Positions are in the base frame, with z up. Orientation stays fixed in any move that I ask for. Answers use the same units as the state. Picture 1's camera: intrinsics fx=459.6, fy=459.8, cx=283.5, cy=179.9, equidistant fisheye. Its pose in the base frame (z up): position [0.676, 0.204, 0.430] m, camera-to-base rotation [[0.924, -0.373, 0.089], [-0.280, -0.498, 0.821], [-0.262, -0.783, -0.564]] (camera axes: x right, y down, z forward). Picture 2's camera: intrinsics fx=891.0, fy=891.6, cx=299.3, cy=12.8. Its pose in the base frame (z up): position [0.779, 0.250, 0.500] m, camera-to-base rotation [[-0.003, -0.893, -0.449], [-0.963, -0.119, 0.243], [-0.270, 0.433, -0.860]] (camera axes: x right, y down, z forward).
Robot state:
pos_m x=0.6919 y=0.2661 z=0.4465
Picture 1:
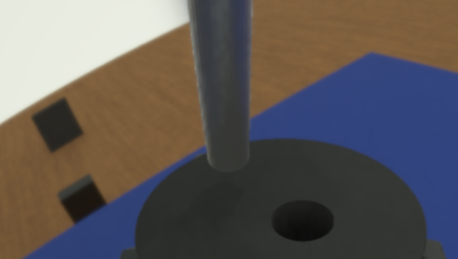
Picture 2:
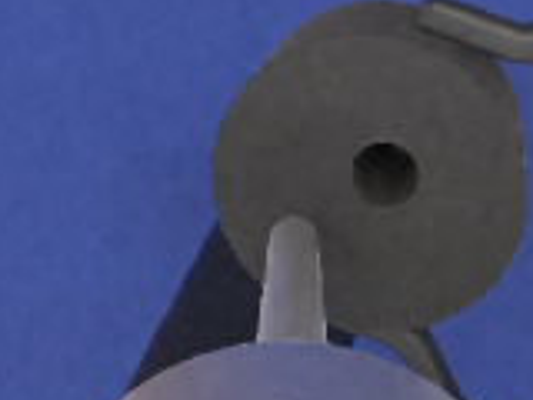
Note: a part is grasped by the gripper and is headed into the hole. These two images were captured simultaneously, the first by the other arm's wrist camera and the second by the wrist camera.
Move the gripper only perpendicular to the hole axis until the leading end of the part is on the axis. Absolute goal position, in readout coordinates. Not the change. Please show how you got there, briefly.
Now at x=0.6919 y=0.2661 z=0.4465
Move by x=0.0101 y=-0.0139 z=-0.0034
x: 0.6919 + 0.0101 = 0.7020
y: 0.2661 - 0.0139 = 0.2522
z: 0.4465 - 0.0034 = 0.4431
=> x=0.7020 y=0.2522 z=0.4431
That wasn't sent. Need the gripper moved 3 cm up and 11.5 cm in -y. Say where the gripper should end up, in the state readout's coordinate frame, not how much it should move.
x=0.6919 y=0.1511 z=0.4765
